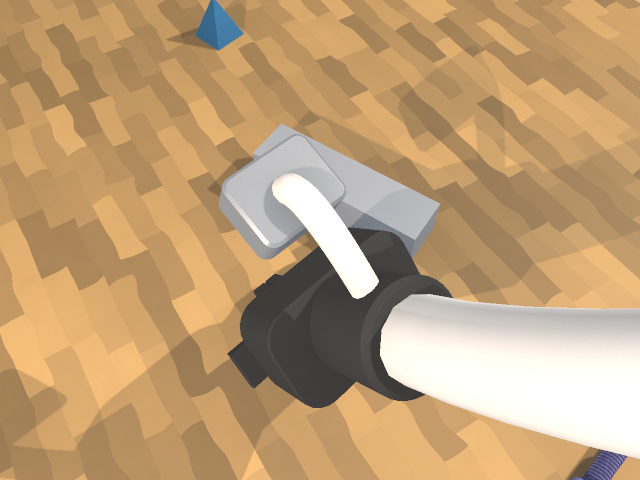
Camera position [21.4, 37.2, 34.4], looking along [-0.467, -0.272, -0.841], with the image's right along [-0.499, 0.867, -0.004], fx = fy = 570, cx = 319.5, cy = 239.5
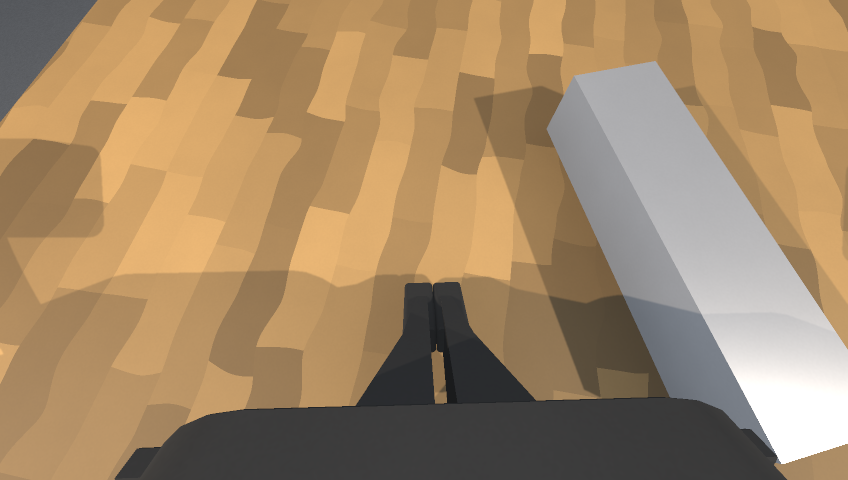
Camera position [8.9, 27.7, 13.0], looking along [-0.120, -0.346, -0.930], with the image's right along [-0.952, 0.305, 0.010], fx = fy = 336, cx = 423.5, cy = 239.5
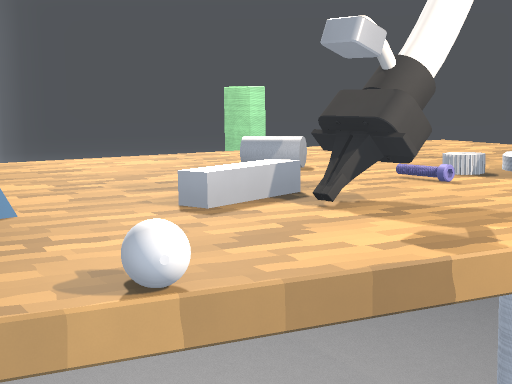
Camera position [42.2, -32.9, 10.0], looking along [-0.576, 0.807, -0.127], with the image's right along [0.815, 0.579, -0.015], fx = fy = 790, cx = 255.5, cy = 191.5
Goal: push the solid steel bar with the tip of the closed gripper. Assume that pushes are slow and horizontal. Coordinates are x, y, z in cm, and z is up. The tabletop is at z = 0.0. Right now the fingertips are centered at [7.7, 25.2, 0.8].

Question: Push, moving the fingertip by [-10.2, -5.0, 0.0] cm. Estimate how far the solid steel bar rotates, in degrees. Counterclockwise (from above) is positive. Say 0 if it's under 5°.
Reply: -23
